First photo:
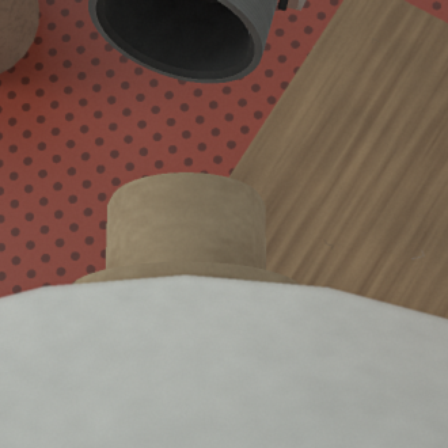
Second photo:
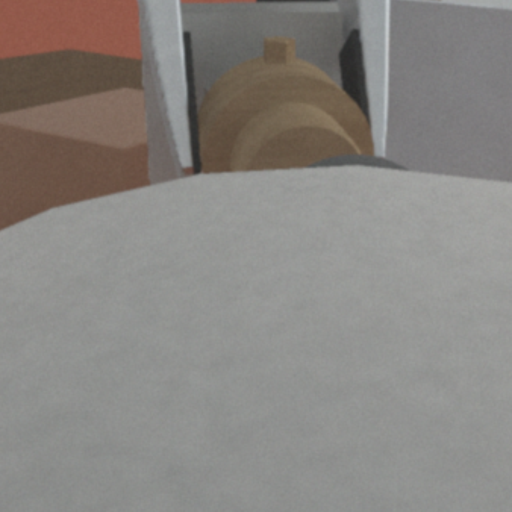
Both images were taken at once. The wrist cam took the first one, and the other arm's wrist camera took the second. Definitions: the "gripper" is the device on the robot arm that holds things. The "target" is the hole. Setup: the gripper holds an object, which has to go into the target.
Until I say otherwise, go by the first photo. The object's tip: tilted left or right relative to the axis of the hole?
left
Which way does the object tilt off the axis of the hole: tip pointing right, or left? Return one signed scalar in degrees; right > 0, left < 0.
-15
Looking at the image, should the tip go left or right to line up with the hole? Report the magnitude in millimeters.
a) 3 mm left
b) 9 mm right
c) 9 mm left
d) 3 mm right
c
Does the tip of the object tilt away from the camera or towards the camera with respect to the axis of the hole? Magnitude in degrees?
away, 4°
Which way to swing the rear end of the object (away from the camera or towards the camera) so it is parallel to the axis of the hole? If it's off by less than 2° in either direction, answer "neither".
away
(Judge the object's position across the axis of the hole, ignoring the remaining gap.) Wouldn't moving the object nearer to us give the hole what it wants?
No
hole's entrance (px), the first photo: (174, 33)
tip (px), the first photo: (186, 203)
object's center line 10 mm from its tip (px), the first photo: (185, 264)
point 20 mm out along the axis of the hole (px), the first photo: (141, 144)
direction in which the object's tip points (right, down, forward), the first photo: [0.01, -0.98, 0.21]
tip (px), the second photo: (305, 186)
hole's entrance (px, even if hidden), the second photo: (355, 245)
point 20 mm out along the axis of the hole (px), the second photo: (356, 204)
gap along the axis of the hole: 28 mm
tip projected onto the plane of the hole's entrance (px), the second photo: (293, 240)
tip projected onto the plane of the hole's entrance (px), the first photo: (231, 45)
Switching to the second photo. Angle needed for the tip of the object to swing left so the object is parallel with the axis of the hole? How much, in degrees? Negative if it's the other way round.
+15
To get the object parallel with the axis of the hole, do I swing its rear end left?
no
